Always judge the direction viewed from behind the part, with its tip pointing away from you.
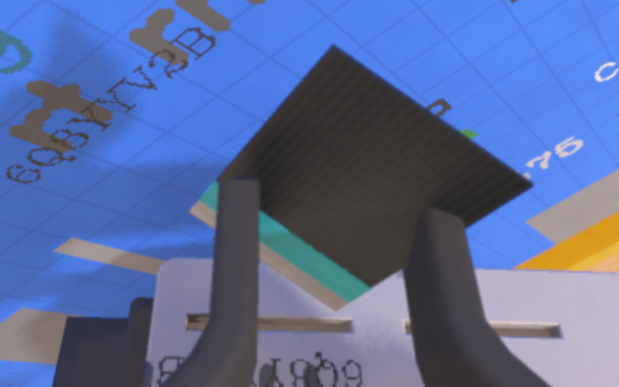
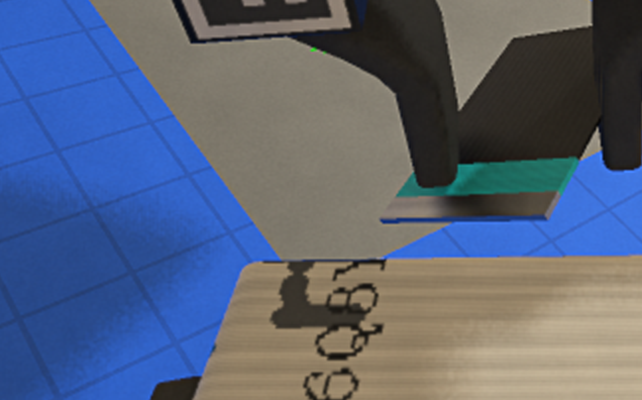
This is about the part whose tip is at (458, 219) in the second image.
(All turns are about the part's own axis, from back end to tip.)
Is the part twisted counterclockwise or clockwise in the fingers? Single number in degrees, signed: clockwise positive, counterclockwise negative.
+23

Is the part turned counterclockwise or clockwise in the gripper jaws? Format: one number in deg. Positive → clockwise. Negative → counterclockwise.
+23

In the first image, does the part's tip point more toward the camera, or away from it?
Away
